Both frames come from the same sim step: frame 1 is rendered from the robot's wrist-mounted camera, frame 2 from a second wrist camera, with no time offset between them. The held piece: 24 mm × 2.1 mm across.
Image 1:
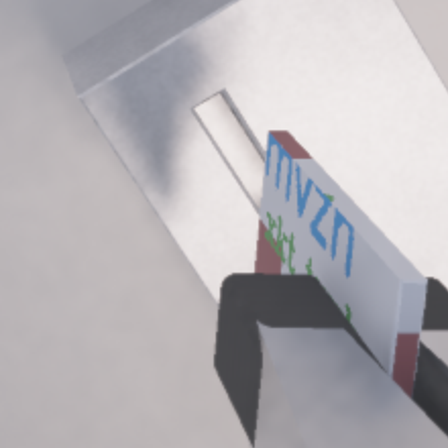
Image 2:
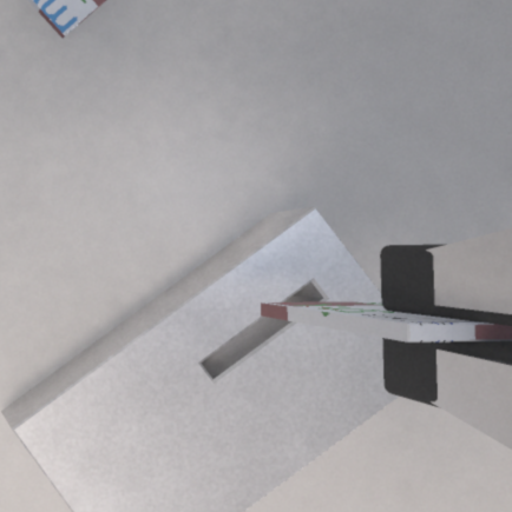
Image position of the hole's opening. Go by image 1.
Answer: (263, 186)
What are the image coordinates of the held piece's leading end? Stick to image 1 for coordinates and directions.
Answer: (266, 239)
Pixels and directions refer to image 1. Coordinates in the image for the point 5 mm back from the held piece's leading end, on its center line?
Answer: (282, 262)
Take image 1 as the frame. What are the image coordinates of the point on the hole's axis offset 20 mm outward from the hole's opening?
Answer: (319, 267)
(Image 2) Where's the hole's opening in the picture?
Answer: (263, 330)
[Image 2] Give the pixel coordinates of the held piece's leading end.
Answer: (335, 308)
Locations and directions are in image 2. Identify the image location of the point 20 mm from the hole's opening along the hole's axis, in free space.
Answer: (328, 342)
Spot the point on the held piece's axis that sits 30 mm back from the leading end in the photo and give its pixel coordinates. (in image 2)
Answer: (499, 329)
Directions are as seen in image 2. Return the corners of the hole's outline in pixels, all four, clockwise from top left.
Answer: (202, 363), (313, 281), (325, 298), (214, 379)
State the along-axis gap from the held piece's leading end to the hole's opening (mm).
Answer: 18.5 mm
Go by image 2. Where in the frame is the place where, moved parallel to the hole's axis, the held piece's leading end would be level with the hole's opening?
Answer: (274, 302)
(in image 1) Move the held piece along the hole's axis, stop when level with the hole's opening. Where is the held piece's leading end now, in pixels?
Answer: (222, 168)
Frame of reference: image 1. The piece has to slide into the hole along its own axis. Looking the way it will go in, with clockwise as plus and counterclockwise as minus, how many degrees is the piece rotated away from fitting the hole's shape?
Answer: +35°
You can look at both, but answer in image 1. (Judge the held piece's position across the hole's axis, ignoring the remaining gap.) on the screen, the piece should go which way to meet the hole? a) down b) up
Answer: a
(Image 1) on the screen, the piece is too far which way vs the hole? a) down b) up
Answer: b
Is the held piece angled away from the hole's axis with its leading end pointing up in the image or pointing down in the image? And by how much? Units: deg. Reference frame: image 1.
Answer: Down, 1 deg
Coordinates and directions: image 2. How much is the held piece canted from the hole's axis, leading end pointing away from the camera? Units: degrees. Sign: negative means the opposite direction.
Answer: -1
